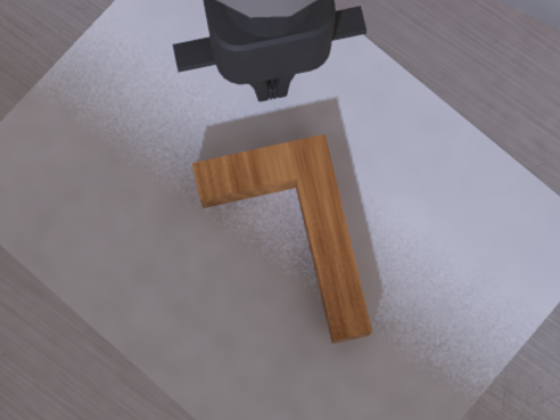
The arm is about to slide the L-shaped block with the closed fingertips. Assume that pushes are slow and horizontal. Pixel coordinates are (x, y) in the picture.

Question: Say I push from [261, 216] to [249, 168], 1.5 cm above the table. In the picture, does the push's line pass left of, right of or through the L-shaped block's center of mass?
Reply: Left of it

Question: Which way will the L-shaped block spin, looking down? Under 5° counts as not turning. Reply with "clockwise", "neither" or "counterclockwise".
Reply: clockwise
